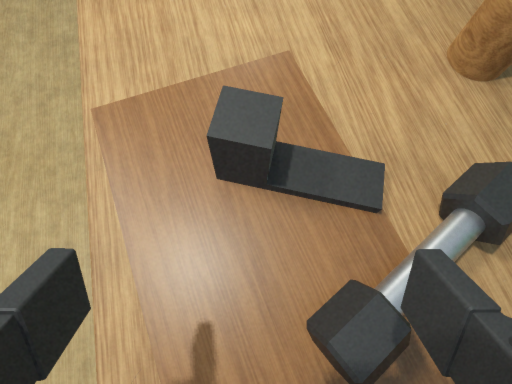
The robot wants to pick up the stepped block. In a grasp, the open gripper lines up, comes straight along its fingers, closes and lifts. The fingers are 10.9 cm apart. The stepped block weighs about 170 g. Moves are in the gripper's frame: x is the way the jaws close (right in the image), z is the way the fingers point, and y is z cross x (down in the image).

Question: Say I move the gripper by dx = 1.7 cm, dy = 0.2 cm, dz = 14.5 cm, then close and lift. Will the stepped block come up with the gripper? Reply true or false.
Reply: true

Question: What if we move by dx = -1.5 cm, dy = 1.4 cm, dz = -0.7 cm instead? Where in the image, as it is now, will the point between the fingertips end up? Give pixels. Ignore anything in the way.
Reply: (202, 327)

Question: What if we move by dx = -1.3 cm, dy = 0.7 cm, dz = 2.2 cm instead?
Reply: (215, 257)

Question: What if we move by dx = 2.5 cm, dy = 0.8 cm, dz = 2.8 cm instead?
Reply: (305, 251)

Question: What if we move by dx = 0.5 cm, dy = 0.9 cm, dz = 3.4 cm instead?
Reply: (258, 247)

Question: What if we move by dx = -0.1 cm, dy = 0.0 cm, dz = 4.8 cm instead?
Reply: (245, 214)

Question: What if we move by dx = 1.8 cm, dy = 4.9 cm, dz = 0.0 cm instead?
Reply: (291, 376)
